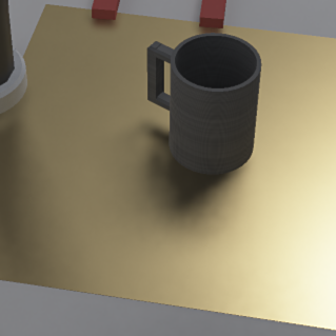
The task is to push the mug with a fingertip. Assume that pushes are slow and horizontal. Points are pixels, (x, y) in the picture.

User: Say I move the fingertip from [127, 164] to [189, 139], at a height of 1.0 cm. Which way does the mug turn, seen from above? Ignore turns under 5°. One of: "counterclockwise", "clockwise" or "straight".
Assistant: straight
